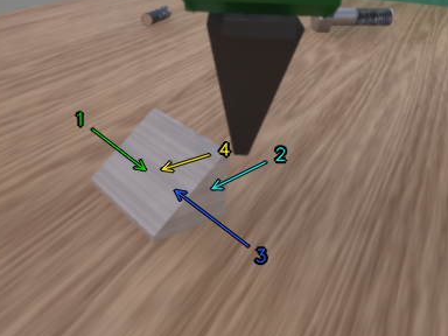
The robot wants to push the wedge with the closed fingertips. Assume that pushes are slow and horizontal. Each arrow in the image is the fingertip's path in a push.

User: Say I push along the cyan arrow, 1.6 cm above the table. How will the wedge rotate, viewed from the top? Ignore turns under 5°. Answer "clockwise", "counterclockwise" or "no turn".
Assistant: clockwise
